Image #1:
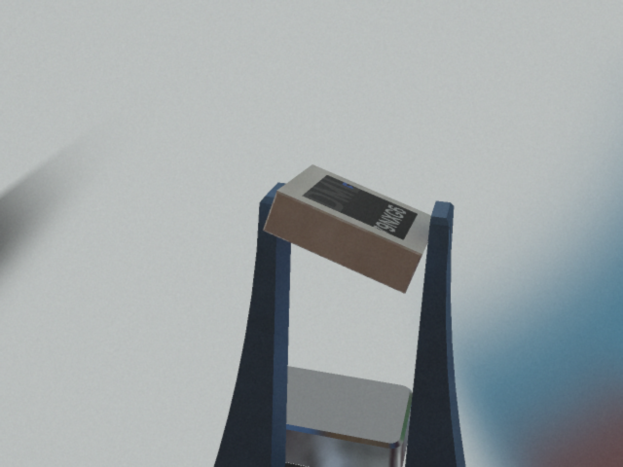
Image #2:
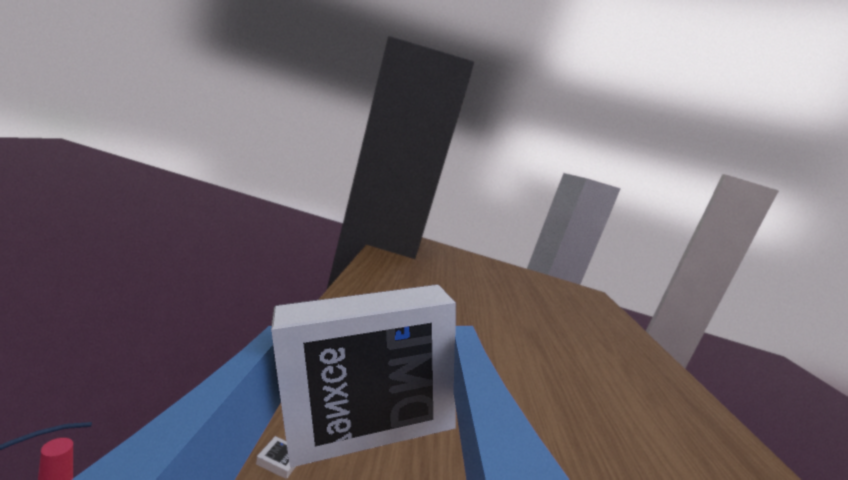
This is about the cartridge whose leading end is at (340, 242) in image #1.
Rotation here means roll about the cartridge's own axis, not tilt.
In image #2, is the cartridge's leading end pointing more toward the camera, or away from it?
away
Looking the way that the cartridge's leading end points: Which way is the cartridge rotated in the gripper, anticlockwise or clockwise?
anticlockwise
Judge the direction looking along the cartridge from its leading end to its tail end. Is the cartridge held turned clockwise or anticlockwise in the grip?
clockwise
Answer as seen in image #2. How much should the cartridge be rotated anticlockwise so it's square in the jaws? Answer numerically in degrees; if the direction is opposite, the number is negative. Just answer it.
-17
